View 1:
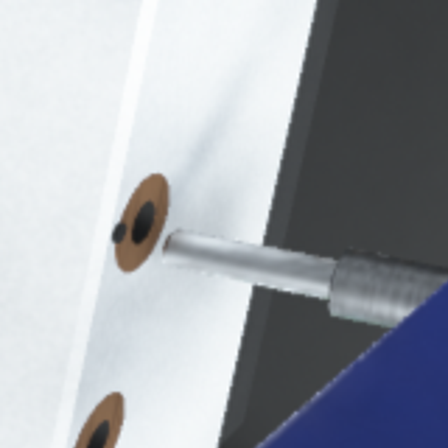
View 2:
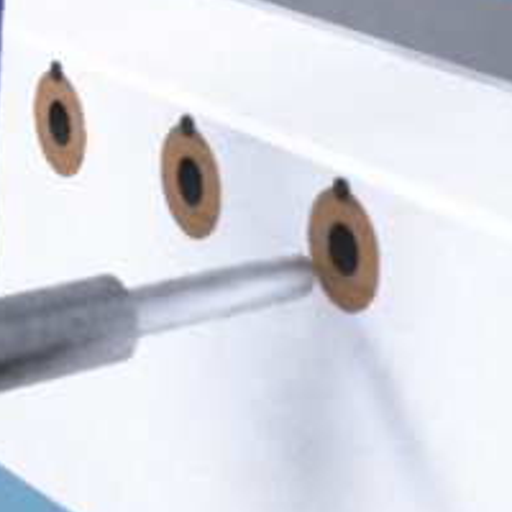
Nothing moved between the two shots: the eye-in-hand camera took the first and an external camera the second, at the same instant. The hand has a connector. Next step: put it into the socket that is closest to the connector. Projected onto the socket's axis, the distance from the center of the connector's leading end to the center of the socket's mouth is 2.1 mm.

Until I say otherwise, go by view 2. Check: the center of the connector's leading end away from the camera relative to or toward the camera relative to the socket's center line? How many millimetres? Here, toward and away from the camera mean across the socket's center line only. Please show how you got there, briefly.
View 2: tip at [304, 272], socket at [343, 249]
View 1: tip at [168, 246], socket at [143, 222]
Let g be the gap along the axis, d the offset away from view 2's camera, and s the offset downward in view 2
s ≈ 1.1 mm
In view 2 it looks 3.4 mm out along the axis: 0.84 g + 0.54 d = 3.4
In view 1 it looks 1.7 mm across the axis (down is positive): 0.78 d - 0.62 s = 1.7
Solving: g = 2.1 mm, d = 3.1 mm
Answer: away, 3.1 mm
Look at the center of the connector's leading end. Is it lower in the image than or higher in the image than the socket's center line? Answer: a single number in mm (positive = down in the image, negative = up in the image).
+1.1
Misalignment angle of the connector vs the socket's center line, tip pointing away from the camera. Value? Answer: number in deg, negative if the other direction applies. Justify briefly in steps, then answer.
If it were straight, the connector would be seen about 59° from end-on
It's seen about 56° from end-on
Its rear end leans 59 - 56 = 3° toward the camera, so its tip points away from the camera
Answer: +3
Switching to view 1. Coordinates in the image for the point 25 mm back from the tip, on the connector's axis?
[407, 295]
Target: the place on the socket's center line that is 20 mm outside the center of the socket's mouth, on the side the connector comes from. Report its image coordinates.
[337, 271]
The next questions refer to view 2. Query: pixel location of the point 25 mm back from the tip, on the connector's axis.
[33, 336]
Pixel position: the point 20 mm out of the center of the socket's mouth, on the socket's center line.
[124, 296]
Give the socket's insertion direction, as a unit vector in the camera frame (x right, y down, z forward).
[0.81, -0.15, 0.57]
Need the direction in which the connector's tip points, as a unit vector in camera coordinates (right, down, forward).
[0.78, -0.16, 0.61]
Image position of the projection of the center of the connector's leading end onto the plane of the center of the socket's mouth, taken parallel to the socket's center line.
[326, 267]
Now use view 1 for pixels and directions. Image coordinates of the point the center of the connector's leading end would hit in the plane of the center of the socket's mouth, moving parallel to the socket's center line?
[148, 241]
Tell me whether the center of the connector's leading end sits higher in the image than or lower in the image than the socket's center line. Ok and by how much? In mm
lower, 1.7 mm
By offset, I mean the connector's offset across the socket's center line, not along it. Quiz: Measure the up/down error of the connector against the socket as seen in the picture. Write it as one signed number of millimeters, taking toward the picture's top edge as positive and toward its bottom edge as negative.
-1.7 mm
